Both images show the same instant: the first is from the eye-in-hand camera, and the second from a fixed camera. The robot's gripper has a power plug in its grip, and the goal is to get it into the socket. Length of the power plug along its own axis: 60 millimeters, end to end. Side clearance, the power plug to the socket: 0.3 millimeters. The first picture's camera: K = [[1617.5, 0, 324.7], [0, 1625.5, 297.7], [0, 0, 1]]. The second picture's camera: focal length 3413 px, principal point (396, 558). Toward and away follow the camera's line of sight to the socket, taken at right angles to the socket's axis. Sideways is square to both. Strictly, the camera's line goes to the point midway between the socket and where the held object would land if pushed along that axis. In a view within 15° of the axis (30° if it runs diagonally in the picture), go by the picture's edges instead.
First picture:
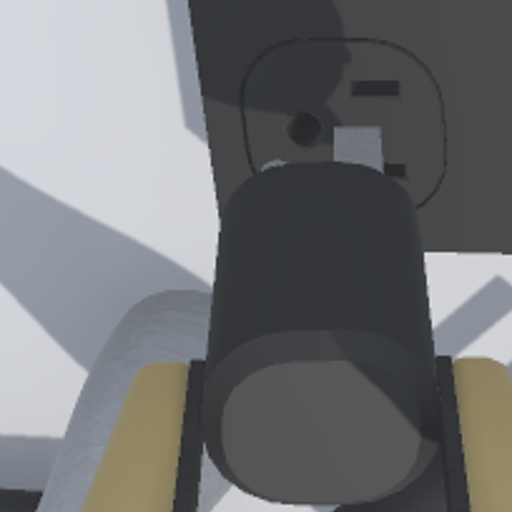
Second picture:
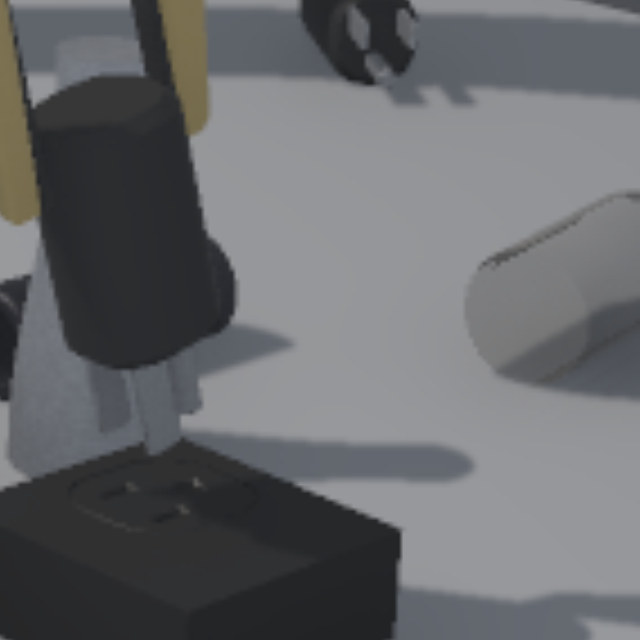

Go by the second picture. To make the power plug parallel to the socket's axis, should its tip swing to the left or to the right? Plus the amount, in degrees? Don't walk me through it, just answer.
left, 12°
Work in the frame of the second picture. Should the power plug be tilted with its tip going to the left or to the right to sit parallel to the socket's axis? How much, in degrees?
left, 12°
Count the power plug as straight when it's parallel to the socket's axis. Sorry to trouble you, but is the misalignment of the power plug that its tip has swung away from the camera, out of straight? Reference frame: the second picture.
Yes
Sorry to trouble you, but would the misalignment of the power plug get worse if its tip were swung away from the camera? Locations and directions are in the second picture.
Yes
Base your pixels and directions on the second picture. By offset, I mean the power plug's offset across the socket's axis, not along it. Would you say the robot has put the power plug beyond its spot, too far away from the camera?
Yes
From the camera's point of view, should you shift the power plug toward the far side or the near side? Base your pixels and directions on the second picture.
The near side
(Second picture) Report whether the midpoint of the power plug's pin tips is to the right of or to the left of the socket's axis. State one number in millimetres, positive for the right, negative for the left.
-0.5
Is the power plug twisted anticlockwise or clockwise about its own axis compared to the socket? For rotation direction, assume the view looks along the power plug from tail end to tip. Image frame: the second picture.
clockwise
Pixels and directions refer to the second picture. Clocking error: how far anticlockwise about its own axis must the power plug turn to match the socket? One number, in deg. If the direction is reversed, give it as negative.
5
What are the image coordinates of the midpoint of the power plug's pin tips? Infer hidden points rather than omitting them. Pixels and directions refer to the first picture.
(319, 173)
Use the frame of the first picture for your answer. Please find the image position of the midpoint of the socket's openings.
(342, 130)
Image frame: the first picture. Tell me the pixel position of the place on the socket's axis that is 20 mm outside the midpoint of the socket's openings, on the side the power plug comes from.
(307, 190)
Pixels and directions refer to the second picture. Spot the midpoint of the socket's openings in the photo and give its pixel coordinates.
(163, 495)
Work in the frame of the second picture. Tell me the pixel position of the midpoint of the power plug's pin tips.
(163, 424)
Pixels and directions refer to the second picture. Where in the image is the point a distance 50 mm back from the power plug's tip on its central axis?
(108, 157)
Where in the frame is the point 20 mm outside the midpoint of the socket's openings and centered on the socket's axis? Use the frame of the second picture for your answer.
(168, 385)
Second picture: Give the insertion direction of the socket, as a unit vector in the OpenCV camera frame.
[-0.07, 0.91, 0.41]
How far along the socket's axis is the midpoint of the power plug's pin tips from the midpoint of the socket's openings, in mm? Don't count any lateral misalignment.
12.6 mm
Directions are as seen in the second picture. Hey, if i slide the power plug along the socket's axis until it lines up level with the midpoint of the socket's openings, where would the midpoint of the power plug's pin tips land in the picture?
(160, 493)
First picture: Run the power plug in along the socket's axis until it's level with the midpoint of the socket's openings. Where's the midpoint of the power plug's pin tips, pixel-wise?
(341, 136)
